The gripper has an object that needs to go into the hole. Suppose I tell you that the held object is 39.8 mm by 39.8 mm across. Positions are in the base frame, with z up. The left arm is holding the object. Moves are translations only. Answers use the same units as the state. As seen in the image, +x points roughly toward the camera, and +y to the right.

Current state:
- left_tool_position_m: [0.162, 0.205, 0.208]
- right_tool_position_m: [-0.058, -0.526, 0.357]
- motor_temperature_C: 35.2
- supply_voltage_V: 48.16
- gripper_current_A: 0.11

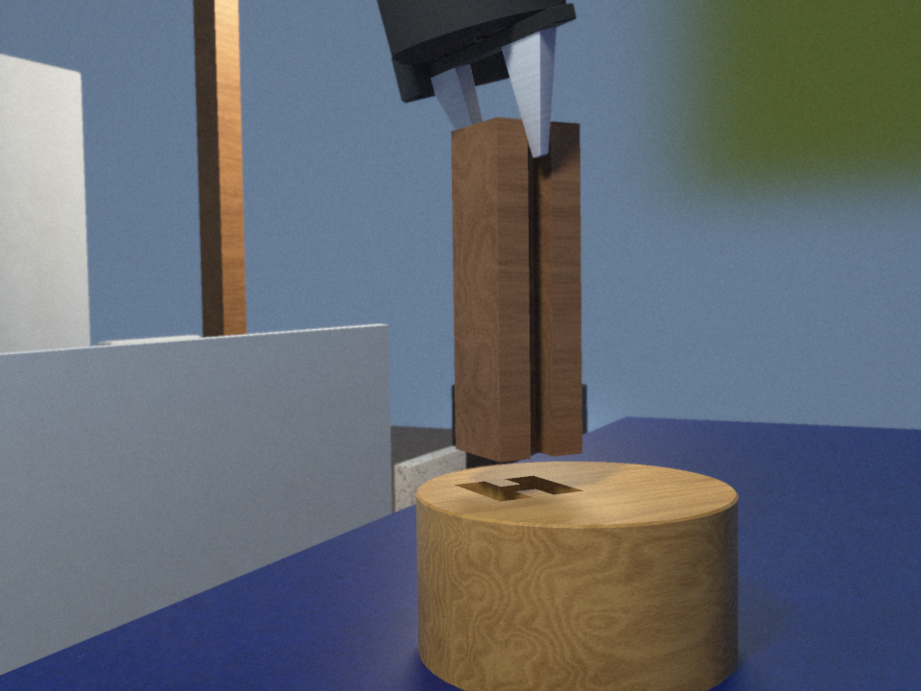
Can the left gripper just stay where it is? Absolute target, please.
[0.162, 0.205, 0.208]
